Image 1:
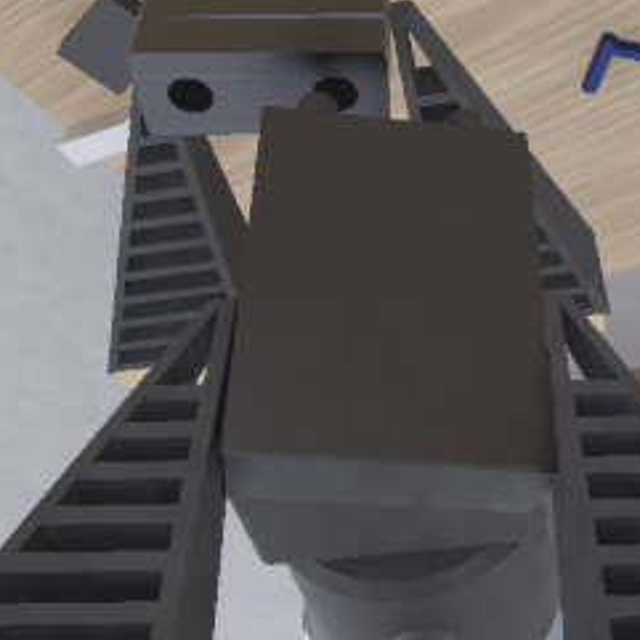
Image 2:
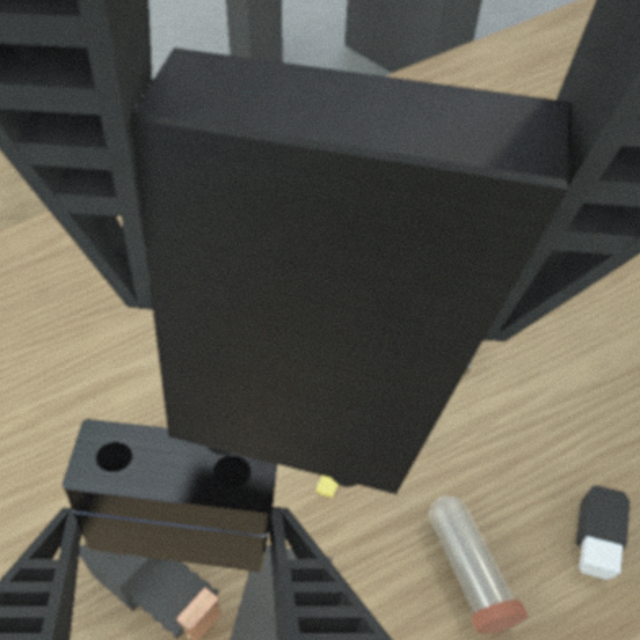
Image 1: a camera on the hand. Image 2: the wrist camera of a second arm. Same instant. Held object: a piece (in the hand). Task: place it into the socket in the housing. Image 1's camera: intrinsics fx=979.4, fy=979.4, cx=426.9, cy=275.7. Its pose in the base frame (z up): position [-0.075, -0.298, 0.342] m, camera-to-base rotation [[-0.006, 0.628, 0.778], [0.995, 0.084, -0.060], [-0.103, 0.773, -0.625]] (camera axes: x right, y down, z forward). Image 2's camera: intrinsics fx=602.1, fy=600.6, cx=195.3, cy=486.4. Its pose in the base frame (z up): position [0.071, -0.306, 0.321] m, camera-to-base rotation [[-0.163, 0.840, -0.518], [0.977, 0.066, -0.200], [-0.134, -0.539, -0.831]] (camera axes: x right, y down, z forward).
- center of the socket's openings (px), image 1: (263, 95)
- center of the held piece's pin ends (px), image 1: (392, 112)
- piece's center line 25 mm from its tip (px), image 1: (390, 258)
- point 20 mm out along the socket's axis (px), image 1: (248, 199)
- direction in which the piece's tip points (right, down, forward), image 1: [-0.01, -0.81, 0.58]
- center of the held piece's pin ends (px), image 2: (283, 458)
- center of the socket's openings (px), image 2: (172, 463)
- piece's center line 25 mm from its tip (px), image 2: (302, 353)
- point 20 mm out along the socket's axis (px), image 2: (164, 384)
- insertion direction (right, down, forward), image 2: [0.02, 0.53, 0.85]
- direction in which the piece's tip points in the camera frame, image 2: [0.03, 0.48, 0.88]
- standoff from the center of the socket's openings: 4.5 mm
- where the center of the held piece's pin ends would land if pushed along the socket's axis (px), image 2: (280, 473)
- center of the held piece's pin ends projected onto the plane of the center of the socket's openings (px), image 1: (392, 90)
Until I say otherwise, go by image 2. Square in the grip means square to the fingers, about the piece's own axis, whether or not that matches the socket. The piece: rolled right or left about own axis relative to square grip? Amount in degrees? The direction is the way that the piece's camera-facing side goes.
9.1° left
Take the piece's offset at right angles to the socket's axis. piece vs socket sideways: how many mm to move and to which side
18.1 mm, left
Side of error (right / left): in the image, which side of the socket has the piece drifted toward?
Right
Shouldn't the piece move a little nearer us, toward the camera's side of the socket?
No
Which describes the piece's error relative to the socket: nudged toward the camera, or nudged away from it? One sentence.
It's nudged toward the camera.
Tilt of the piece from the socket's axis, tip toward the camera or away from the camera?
away
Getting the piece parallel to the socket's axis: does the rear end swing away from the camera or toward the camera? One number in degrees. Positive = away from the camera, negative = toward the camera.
3.0
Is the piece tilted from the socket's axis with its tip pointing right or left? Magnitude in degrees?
0.3° right
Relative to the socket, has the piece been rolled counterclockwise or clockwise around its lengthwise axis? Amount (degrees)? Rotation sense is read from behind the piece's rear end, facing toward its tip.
9.1° clockwise
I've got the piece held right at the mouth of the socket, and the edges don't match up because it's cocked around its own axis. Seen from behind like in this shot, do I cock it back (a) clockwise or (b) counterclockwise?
b
